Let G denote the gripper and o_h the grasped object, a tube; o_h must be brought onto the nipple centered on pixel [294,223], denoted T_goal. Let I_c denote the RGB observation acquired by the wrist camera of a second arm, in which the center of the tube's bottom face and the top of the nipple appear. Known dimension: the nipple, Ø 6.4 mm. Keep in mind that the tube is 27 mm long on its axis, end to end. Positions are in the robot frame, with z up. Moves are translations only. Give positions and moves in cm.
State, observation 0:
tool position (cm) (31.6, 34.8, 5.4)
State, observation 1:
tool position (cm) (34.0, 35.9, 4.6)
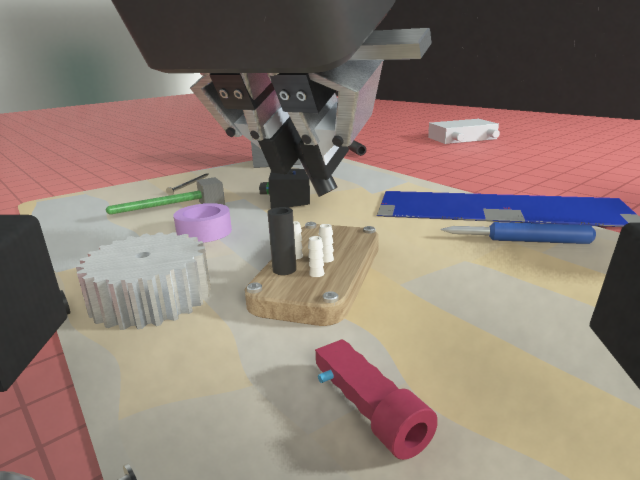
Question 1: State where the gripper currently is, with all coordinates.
(34.0, 35.9, 4.6)
